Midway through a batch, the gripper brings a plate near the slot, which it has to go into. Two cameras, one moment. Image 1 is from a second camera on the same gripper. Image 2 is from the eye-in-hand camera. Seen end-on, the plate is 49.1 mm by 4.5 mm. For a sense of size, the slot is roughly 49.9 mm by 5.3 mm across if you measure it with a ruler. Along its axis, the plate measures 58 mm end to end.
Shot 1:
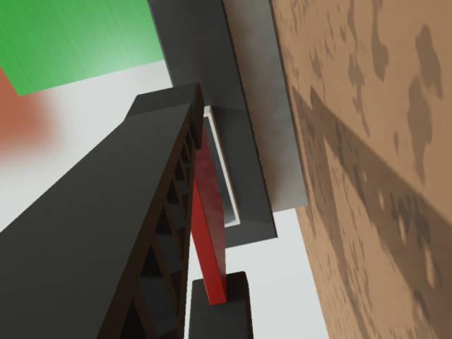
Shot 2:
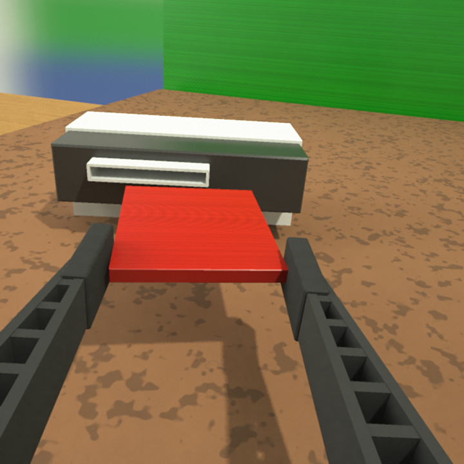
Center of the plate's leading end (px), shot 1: (203, 151)
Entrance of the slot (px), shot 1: (217, 173)
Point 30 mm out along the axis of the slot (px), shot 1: (217, 210)
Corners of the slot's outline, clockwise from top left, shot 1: (195, 119), (208, 116), (236, 222), (225, 224)
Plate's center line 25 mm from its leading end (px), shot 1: (201, 174)
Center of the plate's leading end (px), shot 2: (189, 193)
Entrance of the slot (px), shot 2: (148, 175)
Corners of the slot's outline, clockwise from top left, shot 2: (89, 166), (206, 172), (205, 184), (90, 178)
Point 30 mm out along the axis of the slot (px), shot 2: (136, 201)
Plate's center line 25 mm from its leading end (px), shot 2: (193, 221)
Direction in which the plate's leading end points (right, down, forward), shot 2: [-0.13, -0.46, 0.88]
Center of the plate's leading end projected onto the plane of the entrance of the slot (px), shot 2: (192, 177)
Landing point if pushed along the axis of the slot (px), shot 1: (204, 131)

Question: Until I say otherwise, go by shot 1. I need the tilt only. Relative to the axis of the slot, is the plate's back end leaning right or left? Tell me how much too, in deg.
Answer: 0 degrees

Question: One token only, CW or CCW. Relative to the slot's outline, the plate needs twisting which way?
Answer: CCW

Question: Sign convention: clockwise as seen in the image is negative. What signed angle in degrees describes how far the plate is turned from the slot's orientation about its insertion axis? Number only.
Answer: -2

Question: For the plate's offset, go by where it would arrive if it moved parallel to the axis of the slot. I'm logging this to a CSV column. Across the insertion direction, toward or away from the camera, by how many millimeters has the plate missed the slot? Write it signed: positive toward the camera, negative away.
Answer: 18.2

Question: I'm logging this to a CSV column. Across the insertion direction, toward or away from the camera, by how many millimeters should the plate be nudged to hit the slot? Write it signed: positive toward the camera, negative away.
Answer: -18.2

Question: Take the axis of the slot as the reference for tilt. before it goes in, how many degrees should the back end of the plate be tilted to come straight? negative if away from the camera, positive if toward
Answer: -6°

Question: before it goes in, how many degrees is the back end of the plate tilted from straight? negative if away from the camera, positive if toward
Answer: +6°

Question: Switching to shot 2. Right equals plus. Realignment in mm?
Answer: -18.2 mm
